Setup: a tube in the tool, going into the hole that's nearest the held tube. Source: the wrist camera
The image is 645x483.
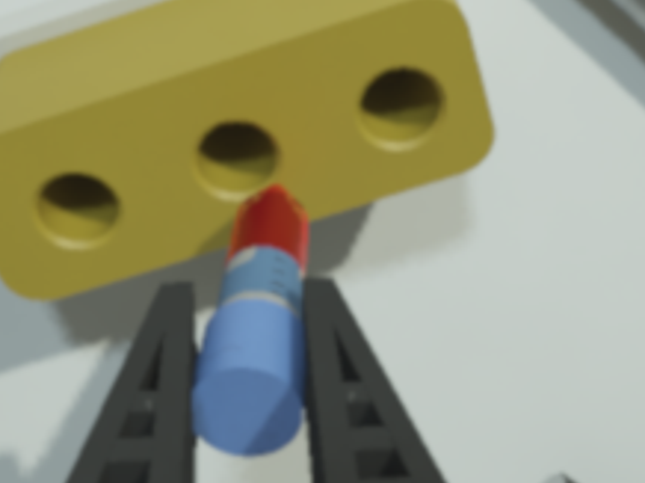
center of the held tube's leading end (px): [276, 190]
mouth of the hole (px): [236, 161]
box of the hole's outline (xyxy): [196, 124, 277, 195]
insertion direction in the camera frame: [-0.08, -0.49, 0.87]
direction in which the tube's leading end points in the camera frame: [0.03, -0.47, 0.88]
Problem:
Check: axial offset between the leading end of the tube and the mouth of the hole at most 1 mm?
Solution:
yes
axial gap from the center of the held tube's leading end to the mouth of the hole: 0 mm
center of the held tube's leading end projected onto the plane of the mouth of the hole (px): [276, 189]
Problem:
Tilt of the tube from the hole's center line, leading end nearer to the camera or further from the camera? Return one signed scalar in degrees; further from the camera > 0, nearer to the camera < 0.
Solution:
1
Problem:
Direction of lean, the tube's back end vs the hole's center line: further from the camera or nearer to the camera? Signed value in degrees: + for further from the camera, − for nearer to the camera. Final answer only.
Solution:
-1
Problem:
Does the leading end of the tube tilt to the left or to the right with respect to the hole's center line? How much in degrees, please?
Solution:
right, 6 degrees
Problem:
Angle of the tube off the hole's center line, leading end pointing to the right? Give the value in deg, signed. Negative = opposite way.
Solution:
6
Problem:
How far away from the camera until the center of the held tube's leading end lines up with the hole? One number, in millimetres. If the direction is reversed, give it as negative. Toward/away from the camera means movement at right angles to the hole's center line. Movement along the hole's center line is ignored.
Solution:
-5
